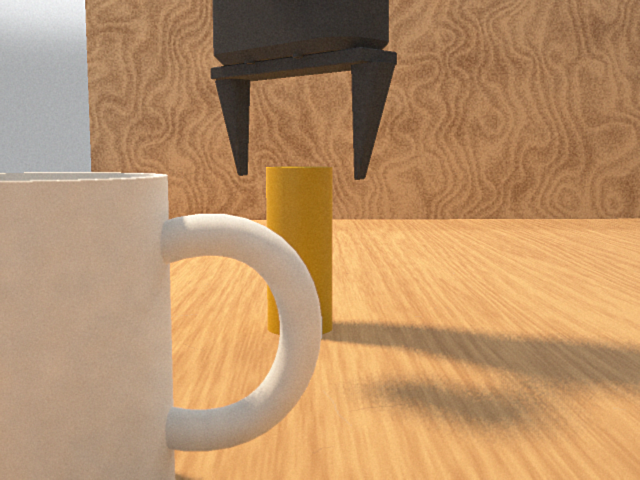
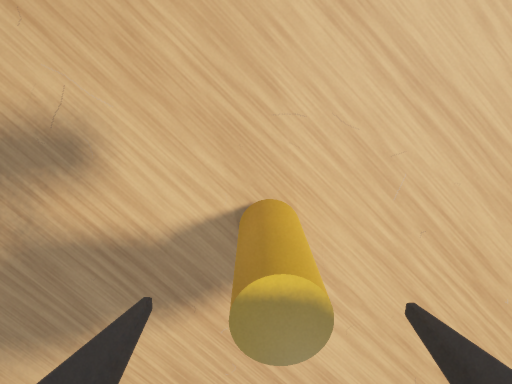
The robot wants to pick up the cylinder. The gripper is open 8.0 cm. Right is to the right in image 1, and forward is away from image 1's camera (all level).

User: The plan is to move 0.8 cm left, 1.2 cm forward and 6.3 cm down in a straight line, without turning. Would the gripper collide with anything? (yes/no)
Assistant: yes
